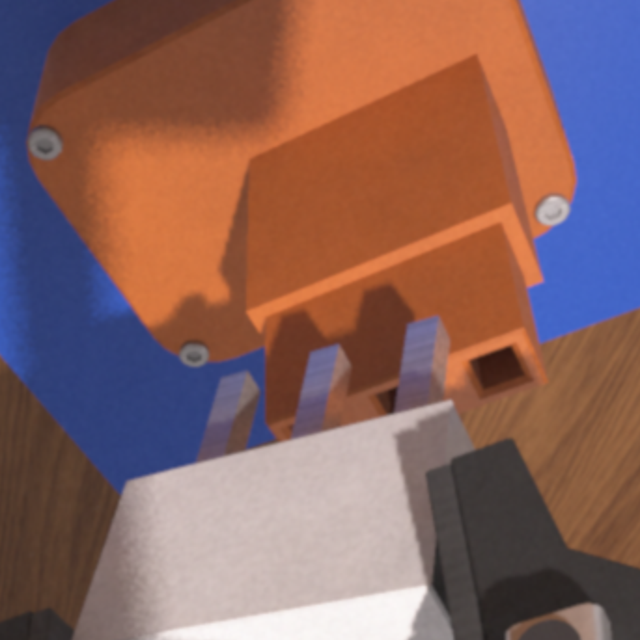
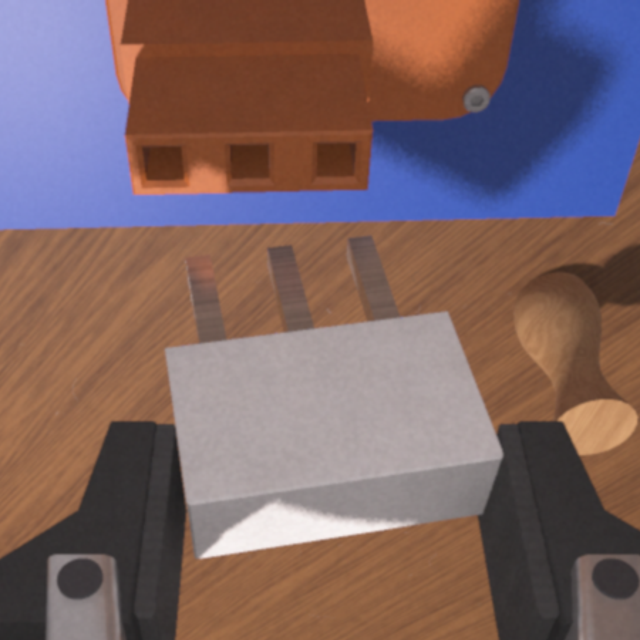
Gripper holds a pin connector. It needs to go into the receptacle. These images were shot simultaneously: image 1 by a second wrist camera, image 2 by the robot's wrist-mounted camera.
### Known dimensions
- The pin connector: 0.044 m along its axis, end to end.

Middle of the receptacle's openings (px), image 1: (403, 405)
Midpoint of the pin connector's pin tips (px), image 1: (331, 359)
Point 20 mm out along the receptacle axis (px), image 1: (416, 525)
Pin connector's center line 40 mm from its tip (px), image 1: (274, 628)
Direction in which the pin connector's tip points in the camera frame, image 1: [0.20, -0.73, 0.65]
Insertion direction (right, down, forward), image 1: [0.04, -0.75, 0.66]
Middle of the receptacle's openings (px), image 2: (250, 165)
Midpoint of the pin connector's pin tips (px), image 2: (279, 255)
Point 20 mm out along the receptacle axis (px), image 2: (252, 256)
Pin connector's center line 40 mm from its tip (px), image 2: (337, 479)
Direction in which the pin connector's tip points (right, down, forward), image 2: [-0.18, -0.79, 0.58]
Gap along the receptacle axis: 3.2 mm
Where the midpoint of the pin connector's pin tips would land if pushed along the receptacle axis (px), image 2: (278, 241)
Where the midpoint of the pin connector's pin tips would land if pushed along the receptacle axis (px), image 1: (330, 341)
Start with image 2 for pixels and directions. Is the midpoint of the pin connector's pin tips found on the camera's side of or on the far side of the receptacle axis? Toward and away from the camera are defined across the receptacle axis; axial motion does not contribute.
Far side
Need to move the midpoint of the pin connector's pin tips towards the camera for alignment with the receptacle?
Yes
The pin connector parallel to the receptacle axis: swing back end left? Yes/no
Yes
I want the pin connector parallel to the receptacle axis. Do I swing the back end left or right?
Left
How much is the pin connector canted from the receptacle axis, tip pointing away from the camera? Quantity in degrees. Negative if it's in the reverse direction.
-5.0
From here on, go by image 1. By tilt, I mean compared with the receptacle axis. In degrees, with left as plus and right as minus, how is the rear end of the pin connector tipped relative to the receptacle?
+9.4°
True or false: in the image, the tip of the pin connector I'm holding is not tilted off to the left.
True
